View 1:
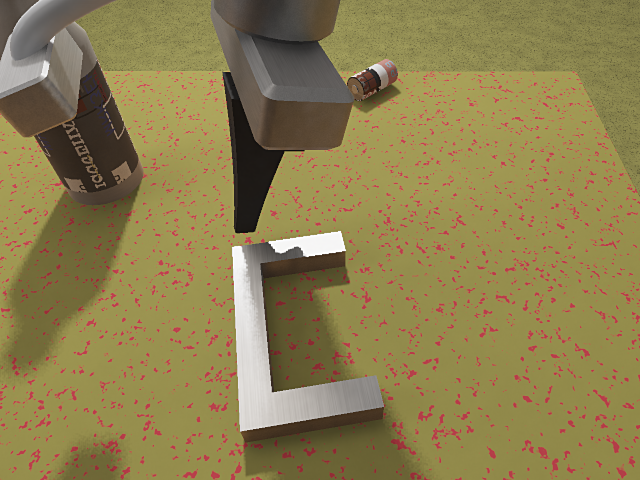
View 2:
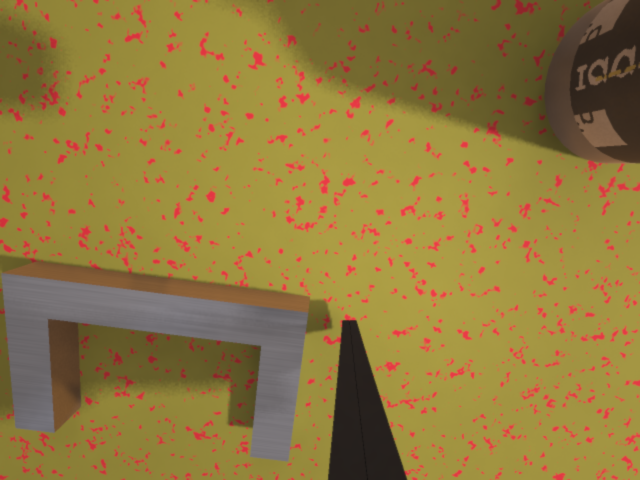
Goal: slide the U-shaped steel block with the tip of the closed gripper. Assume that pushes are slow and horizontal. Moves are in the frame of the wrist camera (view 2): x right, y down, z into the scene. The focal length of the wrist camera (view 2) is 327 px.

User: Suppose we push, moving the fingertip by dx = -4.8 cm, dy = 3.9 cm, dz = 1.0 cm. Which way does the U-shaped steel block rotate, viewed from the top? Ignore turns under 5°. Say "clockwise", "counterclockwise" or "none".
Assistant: clockwise
